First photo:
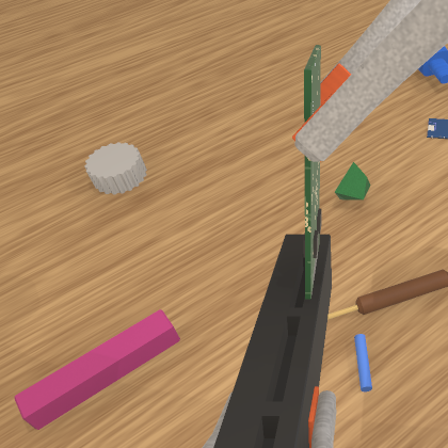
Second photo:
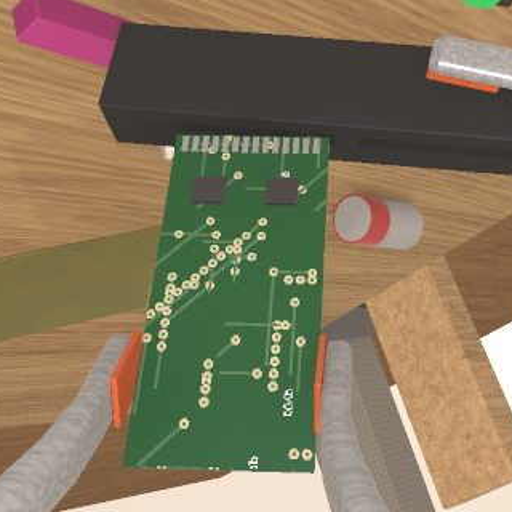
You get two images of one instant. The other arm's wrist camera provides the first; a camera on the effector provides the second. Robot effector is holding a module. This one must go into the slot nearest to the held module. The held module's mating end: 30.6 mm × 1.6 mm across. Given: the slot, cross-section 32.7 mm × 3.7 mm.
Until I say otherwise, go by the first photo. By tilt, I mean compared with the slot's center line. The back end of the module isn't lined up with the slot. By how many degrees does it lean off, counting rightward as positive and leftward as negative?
+2.4°
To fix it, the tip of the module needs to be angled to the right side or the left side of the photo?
It needs to be angled to the right side.
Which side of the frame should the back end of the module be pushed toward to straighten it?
Left
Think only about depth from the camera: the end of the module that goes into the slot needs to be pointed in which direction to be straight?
Toward the camera
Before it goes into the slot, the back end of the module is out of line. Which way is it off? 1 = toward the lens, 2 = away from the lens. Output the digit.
1
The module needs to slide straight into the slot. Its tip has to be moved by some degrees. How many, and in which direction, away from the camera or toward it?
4.2 degrees, toward the camera.
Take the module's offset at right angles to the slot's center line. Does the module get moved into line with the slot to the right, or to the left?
left
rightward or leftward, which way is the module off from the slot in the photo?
rightward
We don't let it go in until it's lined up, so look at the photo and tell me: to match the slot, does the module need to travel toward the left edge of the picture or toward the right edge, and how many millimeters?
Toward the left edge, 3 mm
